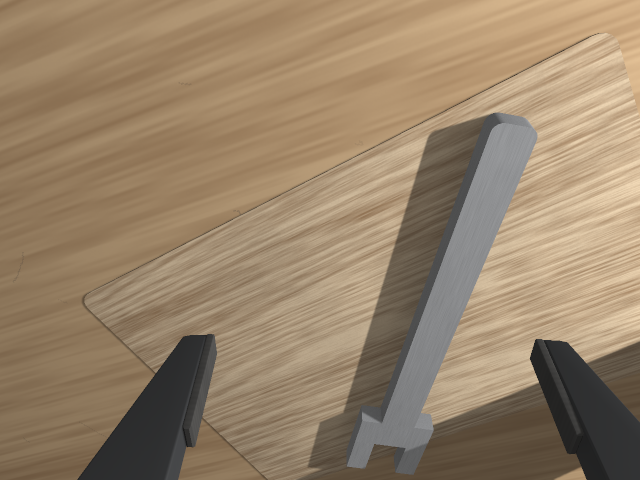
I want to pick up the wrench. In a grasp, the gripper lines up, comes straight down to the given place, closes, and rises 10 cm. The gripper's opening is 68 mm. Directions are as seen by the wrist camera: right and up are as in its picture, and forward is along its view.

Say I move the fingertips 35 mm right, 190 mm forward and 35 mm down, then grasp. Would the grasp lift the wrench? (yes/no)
yes
